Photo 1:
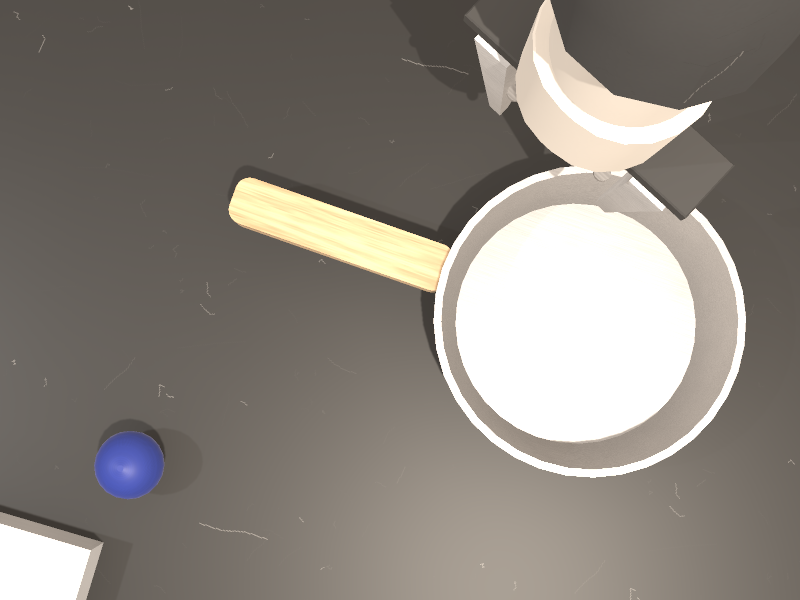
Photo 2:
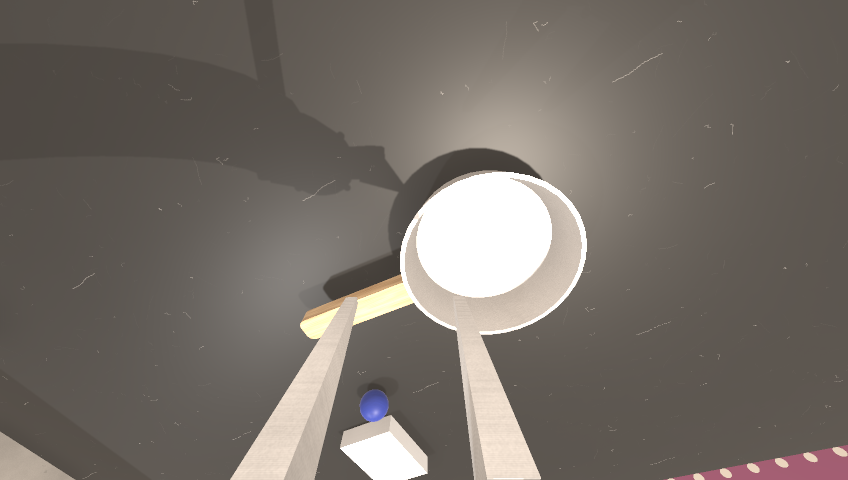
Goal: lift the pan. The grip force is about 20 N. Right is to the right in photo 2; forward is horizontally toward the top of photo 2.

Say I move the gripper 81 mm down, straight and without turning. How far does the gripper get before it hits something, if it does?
All the way

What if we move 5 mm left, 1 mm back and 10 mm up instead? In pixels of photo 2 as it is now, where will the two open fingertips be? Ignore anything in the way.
[343, 314] and [445, 313]

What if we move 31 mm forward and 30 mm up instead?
[334, 282] and [463, 281]
